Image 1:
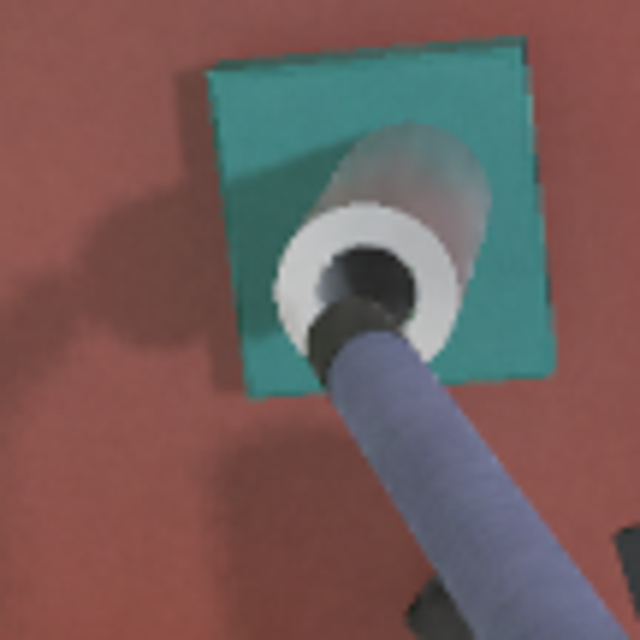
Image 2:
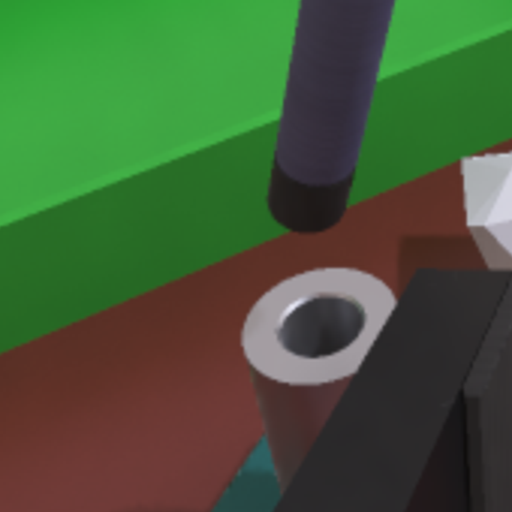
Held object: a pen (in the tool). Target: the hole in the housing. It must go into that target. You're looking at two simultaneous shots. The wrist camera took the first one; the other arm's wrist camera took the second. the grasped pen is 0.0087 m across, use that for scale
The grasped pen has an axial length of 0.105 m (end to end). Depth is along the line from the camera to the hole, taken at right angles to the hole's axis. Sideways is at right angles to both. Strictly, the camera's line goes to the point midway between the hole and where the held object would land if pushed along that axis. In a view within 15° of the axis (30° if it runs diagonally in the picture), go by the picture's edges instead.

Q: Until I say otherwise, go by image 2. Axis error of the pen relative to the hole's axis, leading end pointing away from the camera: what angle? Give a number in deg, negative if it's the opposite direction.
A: 17
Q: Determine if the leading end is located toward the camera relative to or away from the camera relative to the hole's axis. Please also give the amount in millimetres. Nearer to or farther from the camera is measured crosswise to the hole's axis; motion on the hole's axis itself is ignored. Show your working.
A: Image 2: leading end at x=306, y=204, hole at x=321, y=324
Image 1: leading end at x=349, y=339, hole at x=367, y=294
Let g be the gap along the axis, d the offset away from image 2's camera, and s the offset to the right in image 2
s ≈ 1.1 mm
In image 2 it looks 13.2 mm out along the axis: 0.69 g + 0.72 d = 13.2
In image 1 it looks 0.3 mm across the axis (right is positive): -0.93 d + 0.37 s = 0.3
Solving: g = 19.0 mm, d = 0.1 mm
Answer: Away, 0.1 mm
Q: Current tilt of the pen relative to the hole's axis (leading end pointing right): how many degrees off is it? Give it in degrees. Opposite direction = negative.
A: -12
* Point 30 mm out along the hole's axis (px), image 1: x=324, y=384
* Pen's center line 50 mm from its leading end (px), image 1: x=501, y=563
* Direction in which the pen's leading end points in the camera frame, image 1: [-0.29, -0.28, 0.91]
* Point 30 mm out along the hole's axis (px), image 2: x=280, y=132
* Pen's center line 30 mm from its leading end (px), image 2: x=340, y=39
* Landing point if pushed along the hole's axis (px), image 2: x=330, y=320
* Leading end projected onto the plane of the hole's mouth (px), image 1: x=374, y=285
